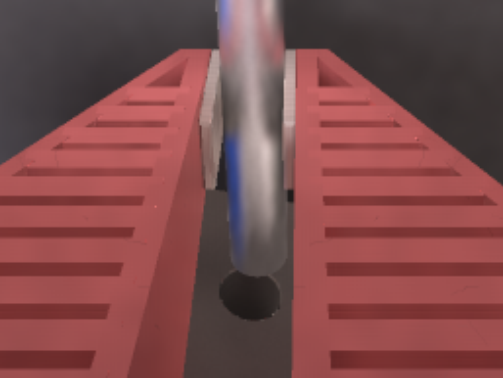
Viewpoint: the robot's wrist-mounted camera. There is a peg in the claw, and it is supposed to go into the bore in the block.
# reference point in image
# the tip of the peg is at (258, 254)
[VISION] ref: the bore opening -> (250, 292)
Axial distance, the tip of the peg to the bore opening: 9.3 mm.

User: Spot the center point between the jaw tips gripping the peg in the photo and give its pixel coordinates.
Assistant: (255, 80)
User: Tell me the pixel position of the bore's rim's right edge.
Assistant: (280, 301)
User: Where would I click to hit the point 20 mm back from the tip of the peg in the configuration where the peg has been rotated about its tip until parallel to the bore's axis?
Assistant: (283, 163)
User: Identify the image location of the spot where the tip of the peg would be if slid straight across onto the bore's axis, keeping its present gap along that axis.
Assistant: (261, 255)
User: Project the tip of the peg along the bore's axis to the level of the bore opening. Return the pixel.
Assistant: (248, 291)
